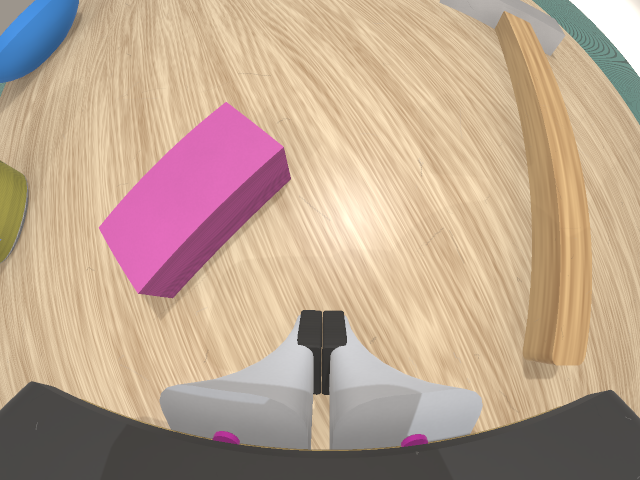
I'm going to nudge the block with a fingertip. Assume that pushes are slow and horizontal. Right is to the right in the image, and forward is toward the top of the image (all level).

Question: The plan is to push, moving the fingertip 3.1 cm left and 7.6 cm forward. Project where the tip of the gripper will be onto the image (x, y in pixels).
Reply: (252, 153)

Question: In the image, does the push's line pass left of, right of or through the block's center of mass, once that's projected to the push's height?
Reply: Right of it

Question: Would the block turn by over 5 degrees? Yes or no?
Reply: Yes
